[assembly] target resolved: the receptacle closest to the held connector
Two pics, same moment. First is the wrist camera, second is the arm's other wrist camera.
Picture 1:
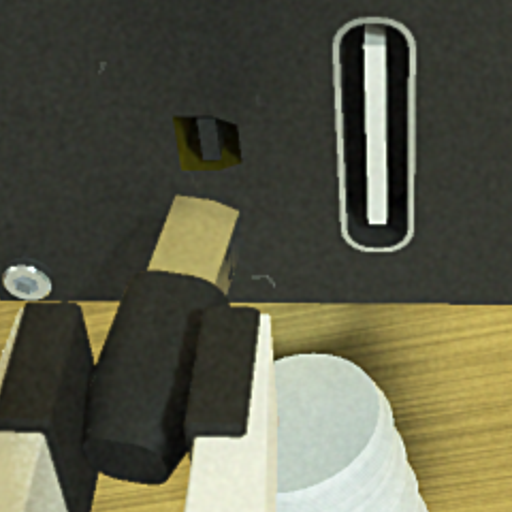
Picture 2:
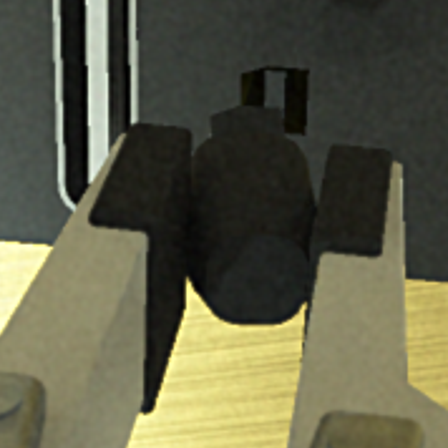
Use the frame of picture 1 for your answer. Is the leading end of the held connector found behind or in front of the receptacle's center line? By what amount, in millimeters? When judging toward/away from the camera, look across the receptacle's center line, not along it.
behind, 1 mm
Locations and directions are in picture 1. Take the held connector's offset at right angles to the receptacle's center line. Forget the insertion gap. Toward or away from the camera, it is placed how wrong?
Too far away from the camera
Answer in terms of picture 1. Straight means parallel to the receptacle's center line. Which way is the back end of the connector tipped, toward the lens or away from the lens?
Away from the lens
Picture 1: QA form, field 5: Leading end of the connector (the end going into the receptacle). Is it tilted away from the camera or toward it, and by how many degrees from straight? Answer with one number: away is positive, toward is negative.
-10°
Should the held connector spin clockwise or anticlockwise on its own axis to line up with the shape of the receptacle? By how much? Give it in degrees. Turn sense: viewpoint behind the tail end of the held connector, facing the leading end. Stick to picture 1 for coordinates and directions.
anticlockwise, 1 degree
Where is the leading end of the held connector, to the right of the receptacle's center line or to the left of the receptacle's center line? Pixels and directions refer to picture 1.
right
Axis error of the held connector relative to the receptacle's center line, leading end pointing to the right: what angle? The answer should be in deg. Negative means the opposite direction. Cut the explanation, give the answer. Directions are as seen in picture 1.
8
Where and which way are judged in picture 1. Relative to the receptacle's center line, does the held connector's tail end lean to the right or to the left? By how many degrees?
left, 8 degrees
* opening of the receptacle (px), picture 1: x=208, y=143
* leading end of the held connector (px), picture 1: x=211, y=221
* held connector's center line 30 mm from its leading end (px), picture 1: x=133, y=440
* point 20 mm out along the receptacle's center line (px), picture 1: x=188, y=258
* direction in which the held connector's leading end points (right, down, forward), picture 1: [0.20, -0.81, 0.55]
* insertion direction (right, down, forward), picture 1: [0.03, -0.75, 0.66]
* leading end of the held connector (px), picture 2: x=243, y=140
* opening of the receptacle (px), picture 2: x=273, y=99
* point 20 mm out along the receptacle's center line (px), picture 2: x=248, y=188
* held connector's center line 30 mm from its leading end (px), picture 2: x=255, y=267
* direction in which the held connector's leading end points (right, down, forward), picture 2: [-0.10, -0.31, 0.94]
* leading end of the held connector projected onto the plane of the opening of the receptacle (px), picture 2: x=259, y=88
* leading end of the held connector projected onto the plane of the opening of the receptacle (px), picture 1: x=223, y=152
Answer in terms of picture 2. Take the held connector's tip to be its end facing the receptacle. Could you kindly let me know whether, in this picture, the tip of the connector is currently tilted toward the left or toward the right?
The tip is tilted toward the left.
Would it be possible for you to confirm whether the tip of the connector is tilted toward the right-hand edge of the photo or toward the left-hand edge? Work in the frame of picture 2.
It is tilted toward the left-hand edge.
